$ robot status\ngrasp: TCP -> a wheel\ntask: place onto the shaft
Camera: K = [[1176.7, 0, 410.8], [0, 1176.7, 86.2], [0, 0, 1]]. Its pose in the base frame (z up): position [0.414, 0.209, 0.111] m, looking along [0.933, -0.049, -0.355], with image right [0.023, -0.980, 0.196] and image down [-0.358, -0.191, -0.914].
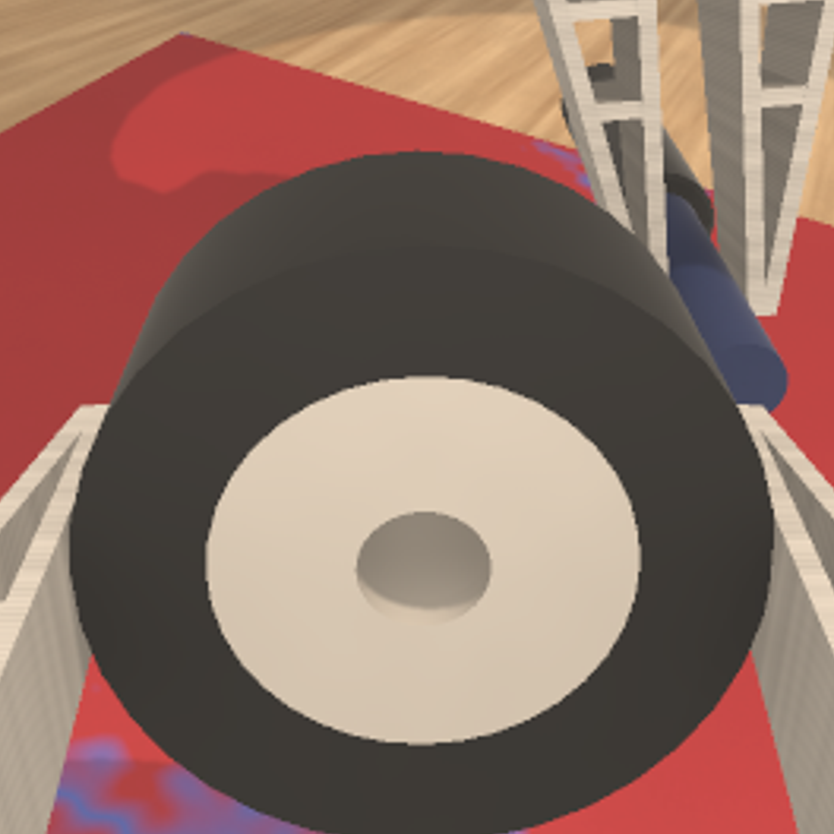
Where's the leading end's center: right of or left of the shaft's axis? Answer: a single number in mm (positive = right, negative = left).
-25.9

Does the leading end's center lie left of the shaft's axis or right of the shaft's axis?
Left

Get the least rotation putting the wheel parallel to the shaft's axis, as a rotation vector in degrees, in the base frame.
[0, 0, -1]

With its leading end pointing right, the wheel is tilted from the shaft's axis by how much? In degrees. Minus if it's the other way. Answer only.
-1

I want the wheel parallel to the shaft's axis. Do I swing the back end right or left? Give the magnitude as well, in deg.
Left, 1 degree

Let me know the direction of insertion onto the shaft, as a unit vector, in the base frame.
[1.00, 0.00, -0.08]

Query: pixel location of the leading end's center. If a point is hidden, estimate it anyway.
(417, 419)

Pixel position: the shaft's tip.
(743, 383)

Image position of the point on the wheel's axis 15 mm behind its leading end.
(422, 543)

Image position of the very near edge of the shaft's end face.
(735, 345)

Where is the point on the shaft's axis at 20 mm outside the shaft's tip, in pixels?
(825, 544)

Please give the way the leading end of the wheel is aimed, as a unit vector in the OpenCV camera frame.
[-0.02, -0.28, 0.96]

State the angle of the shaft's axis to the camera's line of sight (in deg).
34 degrees

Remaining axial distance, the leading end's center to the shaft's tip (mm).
3.9 mm

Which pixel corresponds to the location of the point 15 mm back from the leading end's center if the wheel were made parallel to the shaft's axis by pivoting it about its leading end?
(417, 544)

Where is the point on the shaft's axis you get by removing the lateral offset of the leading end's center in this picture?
(757, 409)

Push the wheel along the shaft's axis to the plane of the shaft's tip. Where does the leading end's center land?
(417, 392)
